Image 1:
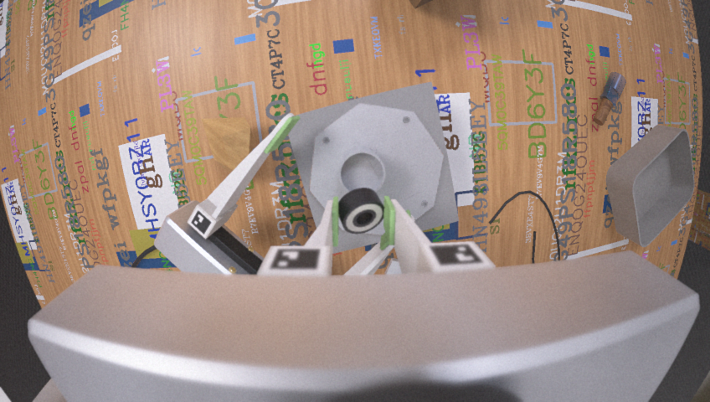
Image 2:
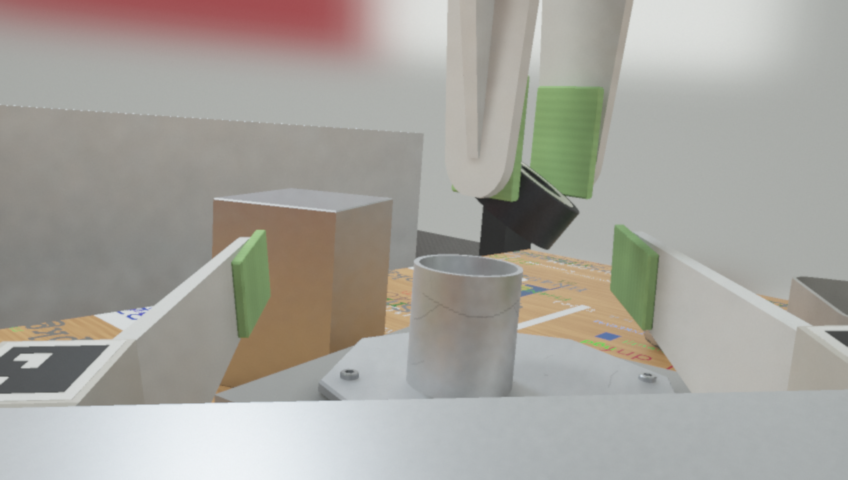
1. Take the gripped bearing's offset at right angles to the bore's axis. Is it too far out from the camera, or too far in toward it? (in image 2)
Too far in toward the camera, 11.8 mm.

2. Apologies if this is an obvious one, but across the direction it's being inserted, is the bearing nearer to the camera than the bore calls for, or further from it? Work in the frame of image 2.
nearer

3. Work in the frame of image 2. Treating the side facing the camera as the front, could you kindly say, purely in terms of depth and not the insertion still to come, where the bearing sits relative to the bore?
In front of it

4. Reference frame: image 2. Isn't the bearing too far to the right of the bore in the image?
Yes

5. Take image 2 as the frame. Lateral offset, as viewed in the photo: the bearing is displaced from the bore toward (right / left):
Right

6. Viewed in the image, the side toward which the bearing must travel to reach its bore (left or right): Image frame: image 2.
Left

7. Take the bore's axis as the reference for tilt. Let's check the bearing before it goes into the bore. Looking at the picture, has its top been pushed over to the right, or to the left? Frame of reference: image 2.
Right

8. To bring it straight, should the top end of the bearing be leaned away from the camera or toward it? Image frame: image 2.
Lean it 5 degrees away from the camera.

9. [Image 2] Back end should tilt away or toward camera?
away

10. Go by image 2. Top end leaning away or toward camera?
toward
